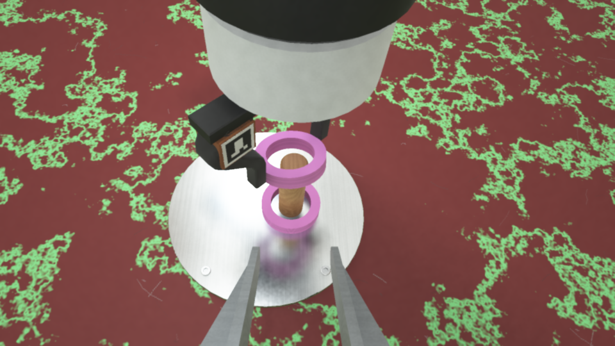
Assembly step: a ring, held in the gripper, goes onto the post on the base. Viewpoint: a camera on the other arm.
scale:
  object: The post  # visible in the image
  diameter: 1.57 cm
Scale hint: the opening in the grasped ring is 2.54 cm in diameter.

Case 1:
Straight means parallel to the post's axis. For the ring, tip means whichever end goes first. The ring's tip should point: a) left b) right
a
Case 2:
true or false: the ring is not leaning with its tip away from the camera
true
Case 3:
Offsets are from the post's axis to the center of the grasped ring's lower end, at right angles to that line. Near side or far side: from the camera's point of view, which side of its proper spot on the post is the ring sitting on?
Near side
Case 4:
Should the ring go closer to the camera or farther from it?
Farther
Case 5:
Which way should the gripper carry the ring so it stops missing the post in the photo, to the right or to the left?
It should carry it to the right.
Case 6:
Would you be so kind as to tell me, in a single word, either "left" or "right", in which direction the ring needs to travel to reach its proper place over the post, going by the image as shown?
right
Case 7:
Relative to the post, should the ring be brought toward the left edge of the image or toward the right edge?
It should be brought toward the right edge.
